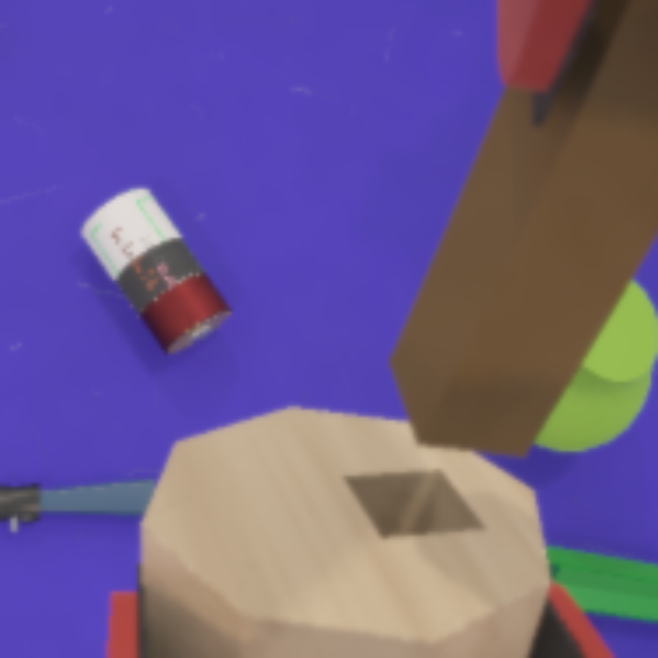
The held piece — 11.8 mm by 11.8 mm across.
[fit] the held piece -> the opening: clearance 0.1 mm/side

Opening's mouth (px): (413, 501)
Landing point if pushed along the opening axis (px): (436, 510)
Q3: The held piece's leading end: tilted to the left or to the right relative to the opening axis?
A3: Left
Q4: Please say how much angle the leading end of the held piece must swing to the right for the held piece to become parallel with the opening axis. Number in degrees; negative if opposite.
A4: 13.7
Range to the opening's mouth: 10.3 cm
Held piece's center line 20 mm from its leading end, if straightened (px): (486, 215)
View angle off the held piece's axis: 53.8°
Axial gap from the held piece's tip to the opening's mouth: 12.2 mm
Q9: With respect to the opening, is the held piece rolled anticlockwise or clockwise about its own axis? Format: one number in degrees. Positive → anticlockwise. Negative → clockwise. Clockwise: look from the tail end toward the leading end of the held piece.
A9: -4.6
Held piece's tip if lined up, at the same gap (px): (430, 400)
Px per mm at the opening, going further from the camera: 4.9
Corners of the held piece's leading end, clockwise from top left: (387, 361), (489, 375), (524, 458), (416, 446)
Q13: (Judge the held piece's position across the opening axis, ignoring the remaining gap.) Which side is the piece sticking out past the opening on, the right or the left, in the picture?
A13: right
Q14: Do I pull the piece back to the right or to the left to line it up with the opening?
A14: left
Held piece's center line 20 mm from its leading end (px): (537, 248)
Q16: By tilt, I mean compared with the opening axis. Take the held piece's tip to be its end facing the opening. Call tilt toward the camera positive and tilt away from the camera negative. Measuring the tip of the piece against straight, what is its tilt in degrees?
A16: -12.3°
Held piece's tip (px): (455, 408)
